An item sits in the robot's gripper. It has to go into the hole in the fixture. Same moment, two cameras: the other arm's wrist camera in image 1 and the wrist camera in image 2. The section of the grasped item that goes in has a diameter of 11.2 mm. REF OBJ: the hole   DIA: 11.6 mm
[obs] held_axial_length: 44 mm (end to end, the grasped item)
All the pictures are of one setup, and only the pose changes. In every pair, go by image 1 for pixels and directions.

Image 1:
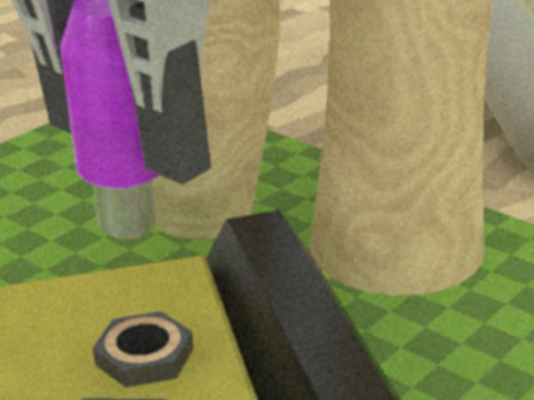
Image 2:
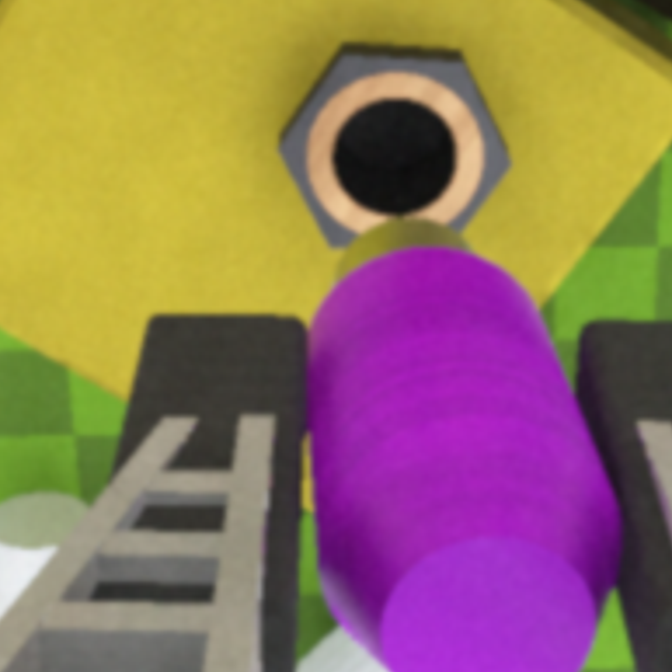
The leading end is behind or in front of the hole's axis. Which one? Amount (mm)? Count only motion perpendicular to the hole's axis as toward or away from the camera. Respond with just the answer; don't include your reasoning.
In front, 0.1 mm
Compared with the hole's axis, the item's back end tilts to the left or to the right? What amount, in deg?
Right, 2°
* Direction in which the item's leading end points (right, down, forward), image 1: [-0.02, 0.77, 0.64]
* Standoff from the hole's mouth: 27.5 mm

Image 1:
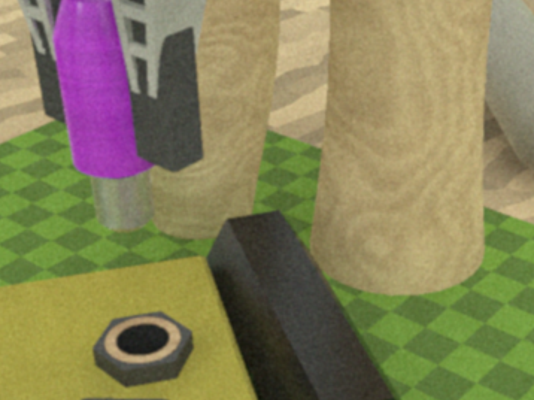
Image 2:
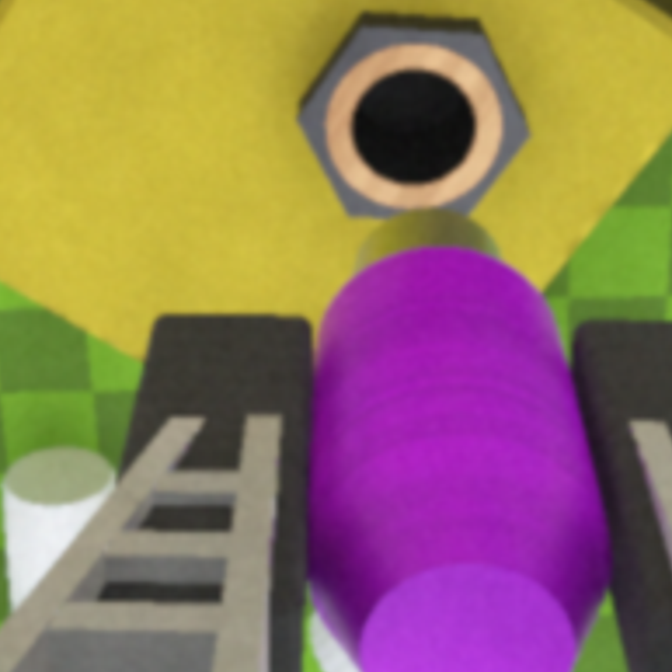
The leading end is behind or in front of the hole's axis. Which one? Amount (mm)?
0.0 mm
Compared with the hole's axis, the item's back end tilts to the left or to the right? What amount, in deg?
0°
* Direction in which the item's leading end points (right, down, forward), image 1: [0.02, 0.80, 0.61]
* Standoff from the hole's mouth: 28.8 mm

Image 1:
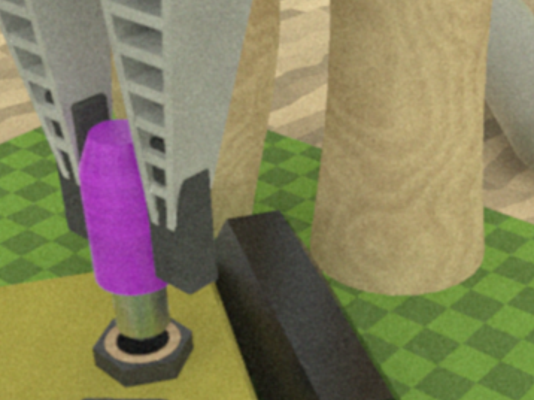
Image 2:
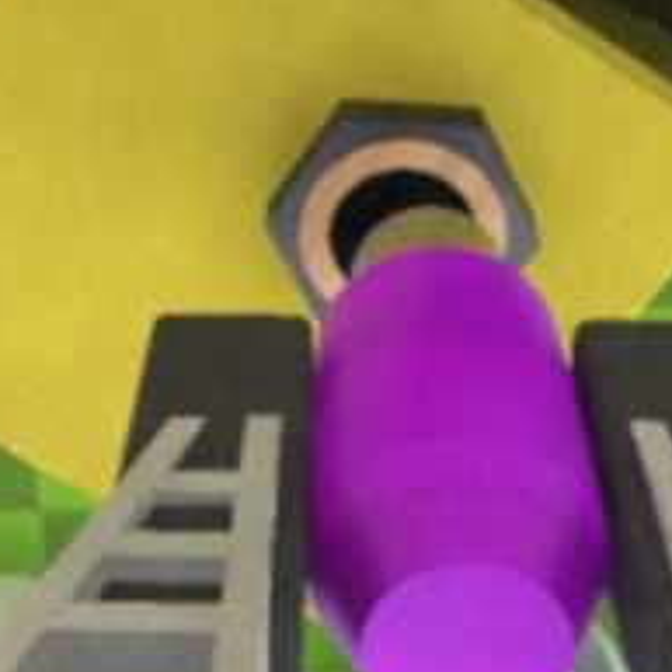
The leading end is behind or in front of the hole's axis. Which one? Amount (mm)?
In front, 1.7 mm
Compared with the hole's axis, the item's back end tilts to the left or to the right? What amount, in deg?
0°
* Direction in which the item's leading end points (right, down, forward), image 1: [0.02, 0.80, 0.61]
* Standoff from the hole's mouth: 4.2 mm

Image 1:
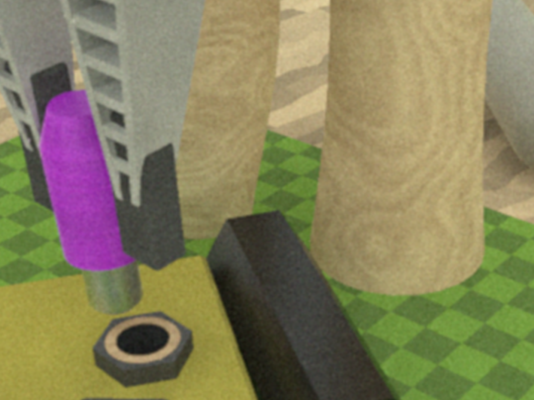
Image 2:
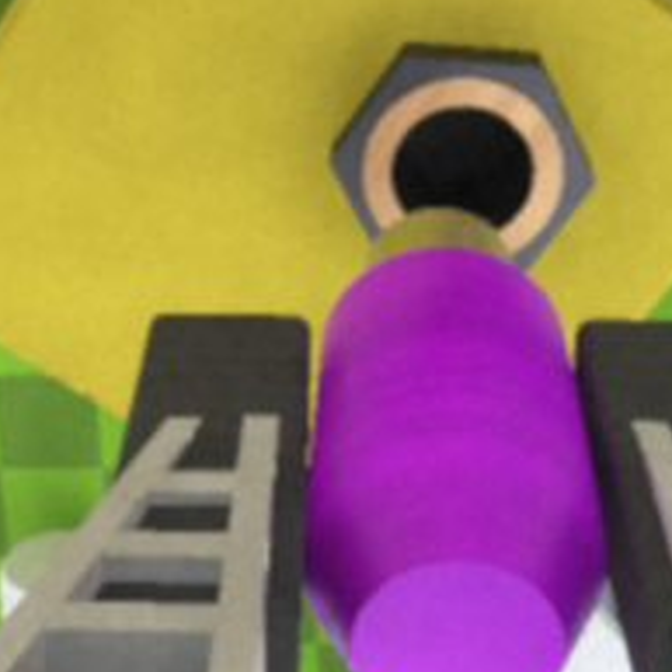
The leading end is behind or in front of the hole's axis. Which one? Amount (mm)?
In front, 0.5 mm
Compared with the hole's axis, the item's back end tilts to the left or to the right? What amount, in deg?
Left, 2°
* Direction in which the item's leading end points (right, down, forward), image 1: [0.04, 0.77, 0.63]
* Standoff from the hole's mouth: 10.5 mm

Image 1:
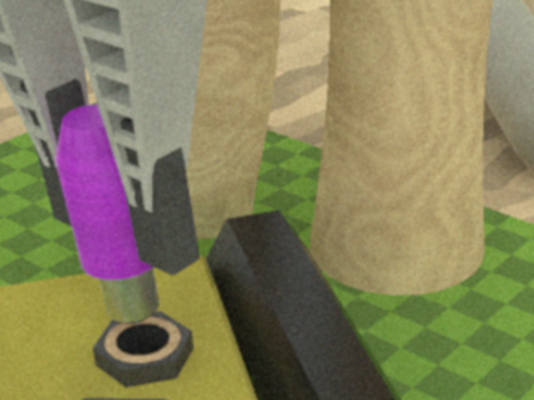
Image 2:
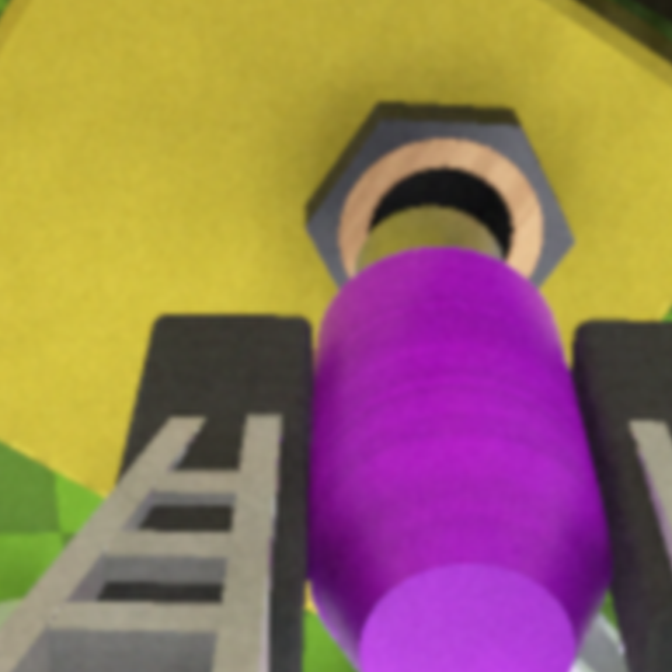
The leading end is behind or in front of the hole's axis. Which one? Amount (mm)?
Behind, 1.3 mm
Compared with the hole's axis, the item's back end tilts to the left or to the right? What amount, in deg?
Left, 4°
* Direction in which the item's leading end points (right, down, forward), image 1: [0.08, 0.79, 0.61]
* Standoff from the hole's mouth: 6.2 mm

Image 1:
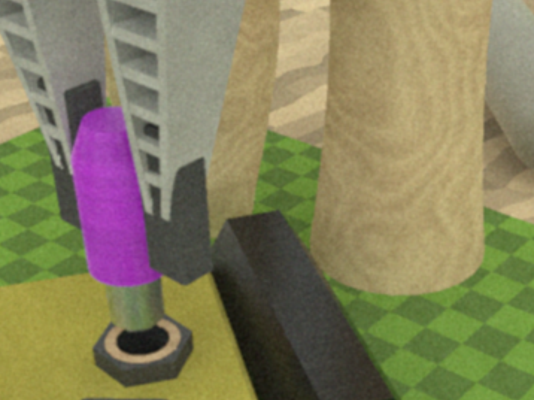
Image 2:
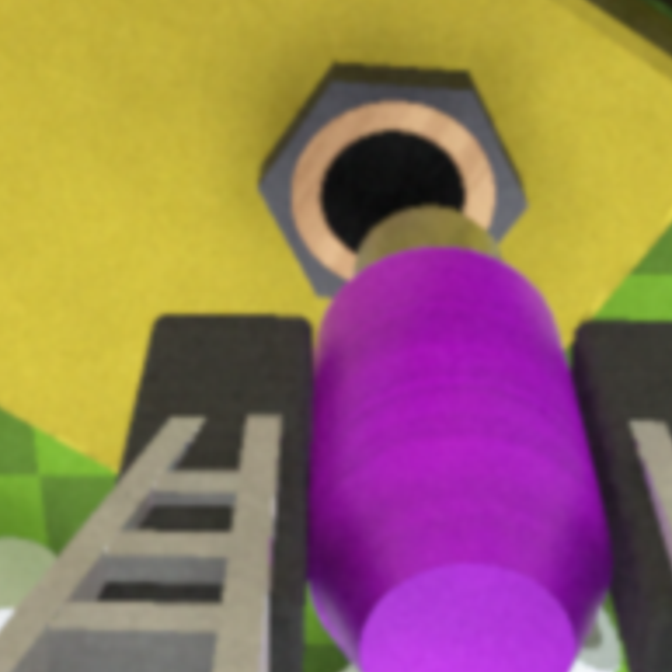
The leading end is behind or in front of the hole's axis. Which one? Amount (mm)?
In front, 3.4 mm
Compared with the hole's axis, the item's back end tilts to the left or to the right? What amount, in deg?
0°
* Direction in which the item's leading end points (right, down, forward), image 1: [0.01, 0.79, 0.61]
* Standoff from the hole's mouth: 7.6 mm
